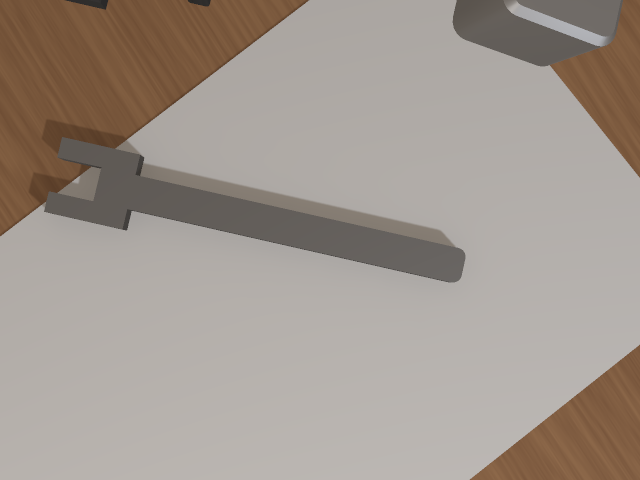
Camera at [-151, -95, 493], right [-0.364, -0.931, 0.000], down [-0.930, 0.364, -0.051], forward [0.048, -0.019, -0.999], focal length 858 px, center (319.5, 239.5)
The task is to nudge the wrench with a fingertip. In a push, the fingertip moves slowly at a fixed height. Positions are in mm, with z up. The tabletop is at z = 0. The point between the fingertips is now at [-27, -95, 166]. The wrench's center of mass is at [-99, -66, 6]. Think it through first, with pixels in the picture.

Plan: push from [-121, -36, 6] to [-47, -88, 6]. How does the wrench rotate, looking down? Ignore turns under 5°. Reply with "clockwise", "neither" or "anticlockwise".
Center of mass: [239, 217]
Path: [203, 273] to [242, 119]
Looking along the push, its line passes 12 mm left of the center of mass.
Pushing on the left turns it clockwise.
Answer: clockwise
